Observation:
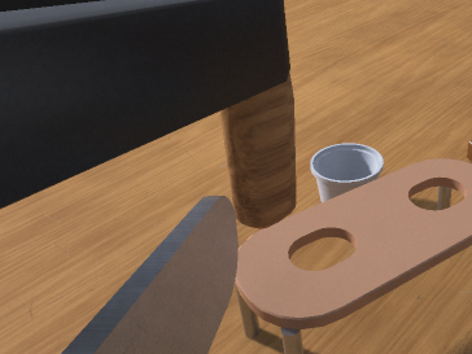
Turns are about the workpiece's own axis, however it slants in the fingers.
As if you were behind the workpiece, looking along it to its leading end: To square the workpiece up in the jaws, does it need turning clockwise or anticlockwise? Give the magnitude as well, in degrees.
0°
